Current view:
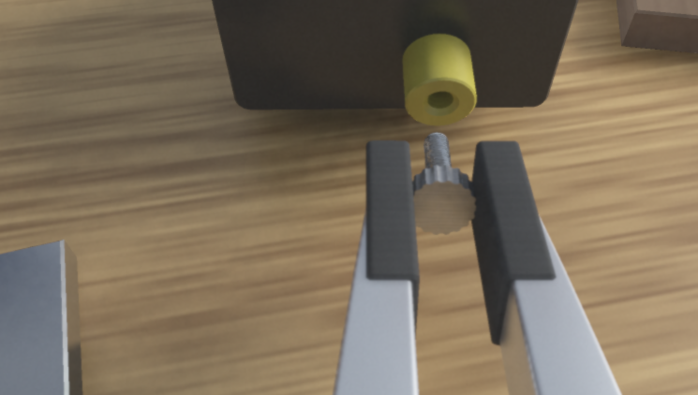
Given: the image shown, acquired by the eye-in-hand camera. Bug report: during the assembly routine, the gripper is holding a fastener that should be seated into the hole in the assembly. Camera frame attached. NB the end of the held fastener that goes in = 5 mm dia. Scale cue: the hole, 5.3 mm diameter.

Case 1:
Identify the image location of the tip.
[436, 142]
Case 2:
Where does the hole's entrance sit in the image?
[440, 103]
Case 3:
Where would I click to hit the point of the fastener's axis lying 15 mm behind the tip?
[440, 187]
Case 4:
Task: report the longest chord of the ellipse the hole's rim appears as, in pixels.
26 px
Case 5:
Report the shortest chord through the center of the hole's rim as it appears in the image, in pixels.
17 px
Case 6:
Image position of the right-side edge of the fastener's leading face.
[448, 141]
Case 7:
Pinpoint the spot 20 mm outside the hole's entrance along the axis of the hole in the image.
[449, 185]
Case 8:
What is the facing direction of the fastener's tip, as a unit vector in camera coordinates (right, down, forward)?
[0.01, -0.60, 0.80]
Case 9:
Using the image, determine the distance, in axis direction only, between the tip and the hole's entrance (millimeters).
8 mm
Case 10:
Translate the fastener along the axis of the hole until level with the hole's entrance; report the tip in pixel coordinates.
[433, 110]
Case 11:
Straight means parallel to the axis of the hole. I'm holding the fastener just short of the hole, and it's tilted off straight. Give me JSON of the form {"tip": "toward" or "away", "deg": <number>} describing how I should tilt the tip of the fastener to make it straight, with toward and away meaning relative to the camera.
{"tip": "toward", "deg": 19}
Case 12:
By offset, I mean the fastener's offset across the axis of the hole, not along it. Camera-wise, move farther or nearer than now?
Nearer
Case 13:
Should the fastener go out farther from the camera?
No
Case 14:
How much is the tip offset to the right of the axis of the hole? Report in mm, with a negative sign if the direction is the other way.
-2
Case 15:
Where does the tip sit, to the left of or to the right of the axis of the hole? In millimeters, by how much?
left, 2 mm
